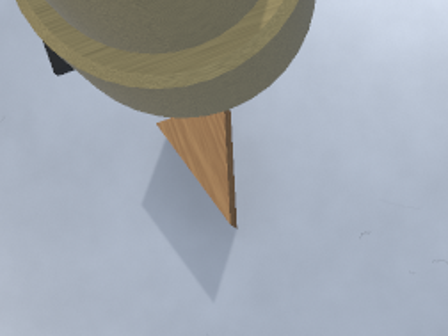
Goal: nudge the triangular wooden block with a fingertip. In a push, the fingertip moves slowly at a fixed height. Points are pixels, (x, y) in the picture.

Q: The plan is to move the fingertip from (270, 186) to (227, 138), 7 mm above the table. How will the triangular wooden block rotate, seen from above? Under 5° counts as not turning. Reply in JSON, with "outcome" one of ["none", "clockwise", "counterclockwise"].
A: {"outcome": "counterclockwise"}
